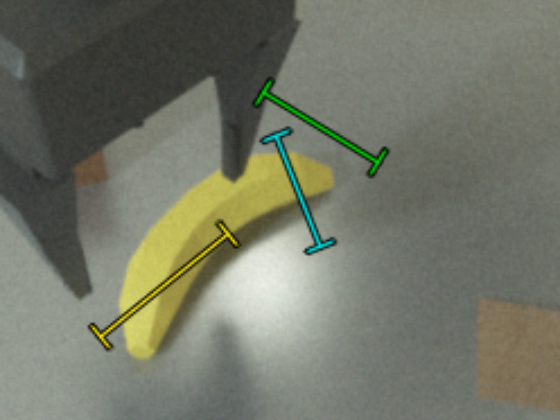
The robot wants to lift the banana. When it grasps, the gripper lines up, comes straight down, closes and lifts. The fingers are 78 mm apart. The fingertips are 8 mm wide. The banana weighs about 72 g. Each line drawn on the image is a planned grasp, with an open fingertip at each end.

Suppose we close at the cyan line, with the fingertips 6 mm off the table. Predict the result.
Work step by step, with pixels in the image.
Open fingertips: (276, 136) and (320, 246)
Way in: clear.
The fingers overlap it by 17 mm from their tips.
Width at the pads: 26 mm
Once gripped, the pads press on it about 10° from head-on.
Weight: about 72 g
Center of mass: (212, 225), 54 mm horizontally from the middle of where it's gripped
The pads can hold that.
Answer: It's held firmly, and lifts cleanly.
